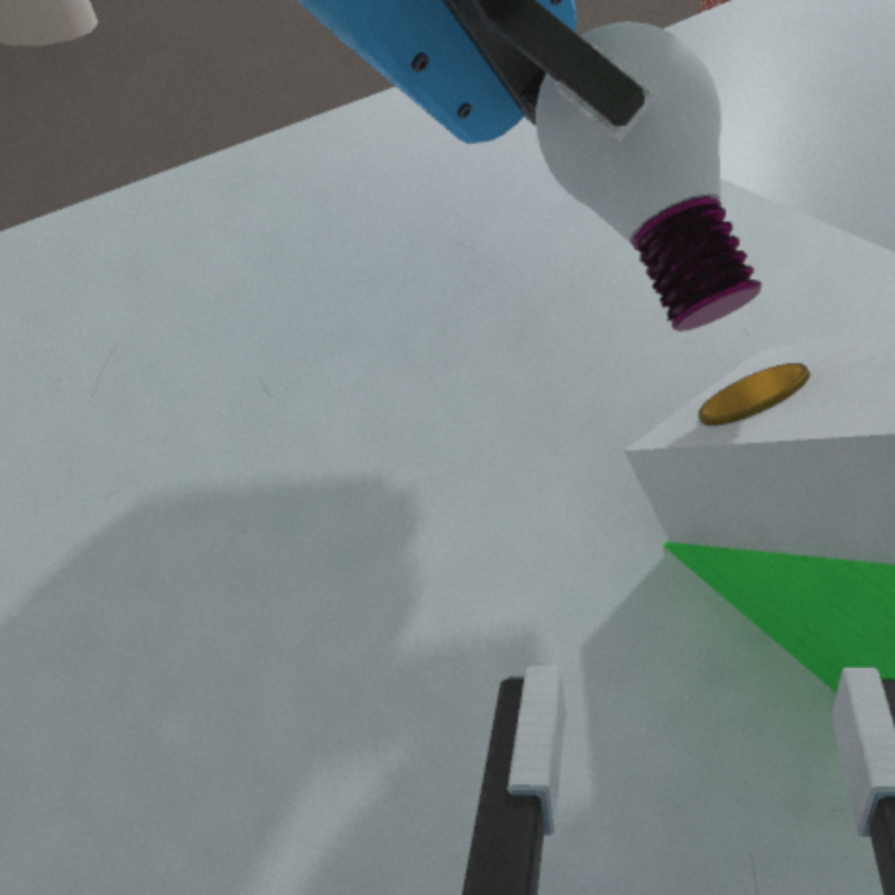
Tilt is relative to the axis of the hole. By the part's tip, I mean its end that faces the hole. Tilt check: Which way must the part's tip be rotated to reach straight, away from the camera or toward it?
The tip must be rotated 20° away from the camera.
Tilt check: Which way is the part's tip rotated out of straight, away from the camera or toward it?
The tip is rotated 20° toward the camera.
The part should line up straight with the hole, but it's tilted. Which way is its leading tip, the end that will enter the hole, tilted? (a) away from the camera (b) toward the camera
b
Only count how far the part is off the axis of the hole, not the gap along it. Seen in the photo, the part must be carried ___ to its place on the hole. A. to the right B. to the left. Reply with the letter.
B
